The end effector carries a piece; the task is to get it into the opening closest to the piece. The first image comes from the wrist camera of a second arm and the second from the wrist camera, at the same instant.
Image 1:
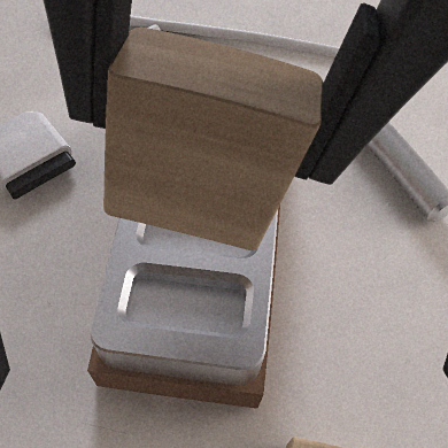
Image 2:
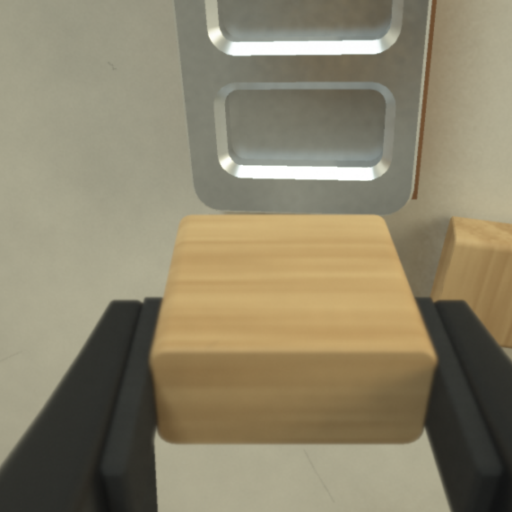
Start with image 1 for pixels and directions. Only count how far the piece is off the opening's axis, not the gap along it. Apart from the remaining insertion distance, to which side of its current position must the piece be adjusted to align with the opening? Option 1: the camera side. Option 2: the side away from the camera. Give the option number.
2
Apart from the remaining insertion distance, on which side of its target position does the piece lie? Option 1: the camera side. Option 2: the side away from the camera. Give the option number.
1
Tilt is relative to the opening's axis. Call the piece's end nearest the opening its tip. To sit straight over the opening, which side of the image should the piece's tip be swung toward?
Right
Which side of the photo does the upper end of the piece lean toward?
The right.
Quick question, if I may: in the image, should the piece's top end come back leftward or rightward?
It should come back 10° leftward.
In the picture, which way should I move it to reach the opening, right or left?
left
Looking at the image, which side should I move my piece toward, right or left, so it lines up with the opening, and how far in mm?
Left, 1.1 mm
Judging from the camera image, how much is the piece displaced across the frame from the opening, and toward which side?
1.1 mm toward the right
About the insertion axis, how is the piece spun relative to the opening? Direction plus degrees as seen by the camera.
CW 3°
